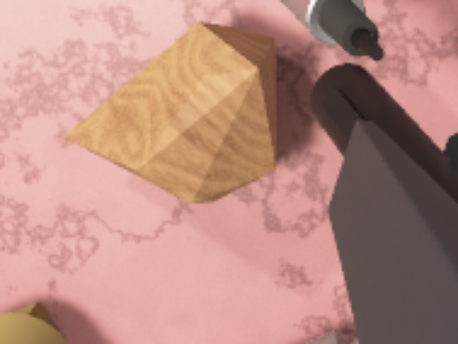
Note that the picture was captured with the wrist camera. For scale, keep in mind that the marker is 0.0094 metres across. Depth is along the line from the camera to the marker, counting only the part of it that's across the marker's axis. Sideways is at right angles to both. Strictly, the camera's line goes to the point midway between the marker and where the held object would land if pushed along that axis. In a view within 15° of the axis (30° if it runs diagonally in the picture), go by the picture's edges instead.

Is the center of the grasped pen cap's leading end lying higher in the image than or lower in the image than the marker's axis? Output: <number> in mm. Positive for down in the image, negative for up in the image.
10.9
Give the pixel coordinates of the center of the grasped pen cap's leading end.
[342, 95]
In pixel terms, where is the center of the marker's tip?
[378, 54]
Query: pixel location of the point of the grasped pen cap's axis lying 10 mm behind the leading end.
[360, 117]
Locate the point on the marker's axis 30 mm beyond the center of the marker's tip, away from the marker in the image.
[443, 119]
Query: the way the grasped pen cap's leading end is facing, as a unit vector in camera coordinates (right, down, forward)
[-0.02, -0.42, 0.91]
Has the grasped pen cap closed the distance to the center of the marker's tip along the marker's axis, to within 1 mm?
yes
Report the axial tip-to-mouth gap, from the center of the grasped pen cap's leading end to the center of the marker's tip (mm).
0.1
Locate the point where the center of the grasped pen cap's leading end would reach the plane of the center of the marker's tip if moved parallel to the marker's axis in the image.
[342, 95]
